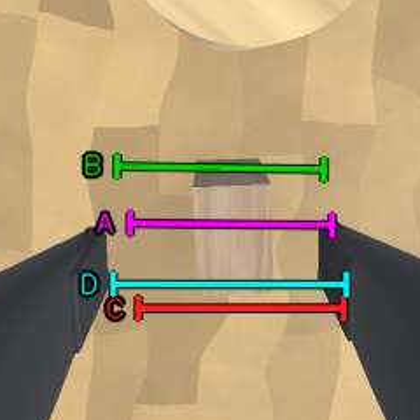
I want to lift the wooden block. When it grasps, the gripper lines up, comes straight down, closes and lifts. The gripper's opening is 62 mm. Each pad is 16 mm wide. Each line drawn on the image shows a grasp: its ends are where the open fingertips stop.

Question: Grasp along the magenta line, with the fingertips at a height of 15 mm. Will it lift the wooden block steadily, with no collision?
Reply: Yes.
